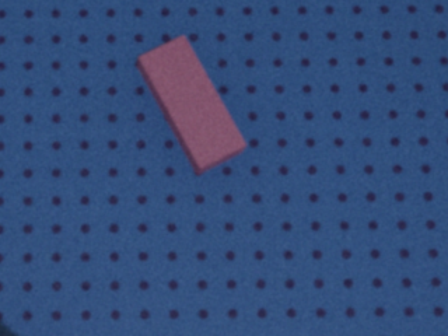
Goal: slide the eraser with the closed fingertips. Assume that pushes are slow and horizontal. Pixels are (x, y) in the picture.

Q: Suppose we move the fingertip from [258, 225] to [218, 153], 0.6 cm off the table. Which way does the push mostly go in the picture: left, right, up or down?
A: up

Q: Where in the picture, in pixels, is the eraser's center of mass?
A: [190, 105]

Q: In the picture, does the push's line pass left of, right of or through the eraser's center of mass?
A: Through it

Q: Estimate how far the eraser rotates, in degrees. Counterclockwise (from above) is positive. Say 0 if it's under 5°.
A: 0
